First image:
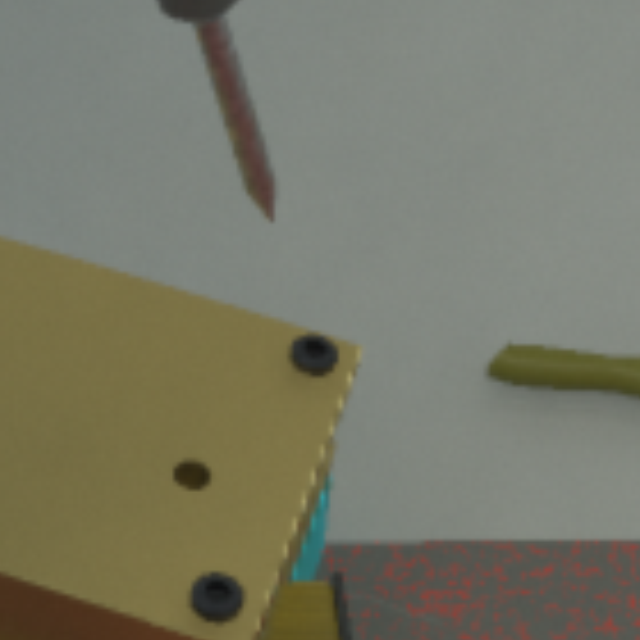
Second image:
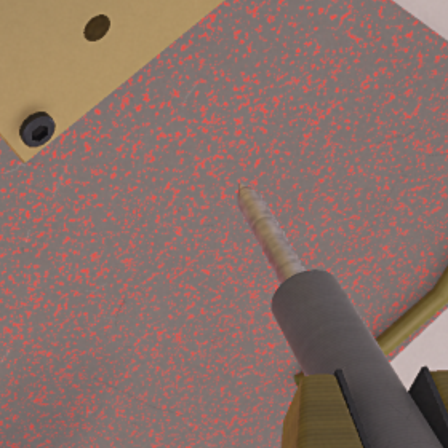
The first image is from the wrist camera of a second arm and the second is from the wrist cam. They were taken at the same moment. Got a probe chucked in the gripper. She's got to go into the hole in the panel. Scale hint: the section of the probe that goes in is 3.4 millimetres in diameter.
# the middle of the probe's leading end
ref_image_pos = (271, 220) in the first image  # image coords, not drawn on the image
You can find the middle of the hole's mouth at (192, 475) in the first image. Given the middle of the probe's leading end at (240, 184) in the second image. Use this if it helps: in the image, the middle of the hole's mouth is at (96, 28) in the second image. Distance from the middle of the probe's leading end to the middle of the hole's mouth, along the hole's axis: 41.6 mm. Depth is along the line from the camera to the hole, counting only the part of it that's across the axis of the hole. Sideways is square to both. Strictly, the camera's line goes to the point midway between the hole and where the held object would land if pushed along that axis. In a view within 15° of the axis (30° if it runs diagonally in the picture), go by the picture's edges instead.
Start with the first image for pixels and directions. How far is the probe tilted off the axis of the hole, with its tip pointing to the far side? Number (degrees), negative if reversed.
5

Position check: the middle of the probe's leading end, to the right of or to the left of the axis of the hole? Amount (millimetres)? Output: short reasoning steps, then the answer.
Tip at (271, 220), hole at (192, 475)
Gap along the axis ≈ 41.6 mm
Pushed straight in, it lands at (219, 476)
Its miss has a component of 27.2 px right
Scale that way ≈ 8.34 px/mm
Offset = 27.2 / 8.34 = 3.3 mm
Final answer: 3.3 mm right

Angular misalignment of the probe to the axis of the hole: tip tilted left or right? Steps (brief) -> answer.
Tip at (271, 220)
20 mm back along its center line: (226, 75)
If it were straight, that would be at (301, 69)
The difference has a component of 71.8 px left
At about 10.43 px/mm, that's 71.8 / 10.43 = 6.9 mm
Its rear end leans asin(6.9 / 20) = 20° that way, so its tip points right
Final answer: right

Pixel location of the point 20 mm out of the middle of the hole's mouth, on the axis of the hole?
(213, 360)

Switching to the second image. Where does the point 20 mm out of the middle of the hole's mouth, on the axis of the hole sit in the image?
(154, 94)

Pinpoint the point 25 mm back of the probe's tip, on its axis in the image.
(292, 276)

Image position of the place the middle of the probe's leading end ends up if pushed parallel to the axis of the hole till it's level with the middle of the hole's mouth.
(110, 35)

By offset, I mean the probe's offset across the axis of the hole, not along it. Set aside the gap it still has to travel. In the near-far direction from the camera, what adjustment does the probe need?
Move it nearer the camera.

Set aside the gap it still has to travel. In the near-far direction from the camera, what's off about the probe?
It's too far from the camera.

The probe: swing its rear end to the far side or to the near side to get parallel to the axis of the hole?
far side

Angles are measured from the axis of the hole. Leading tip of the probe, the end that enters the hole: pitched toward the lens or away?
Away

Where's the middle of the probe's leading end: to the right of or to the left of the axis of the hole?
right

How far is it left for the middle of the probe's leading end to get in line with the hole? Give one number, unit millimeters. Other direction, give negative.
0.8
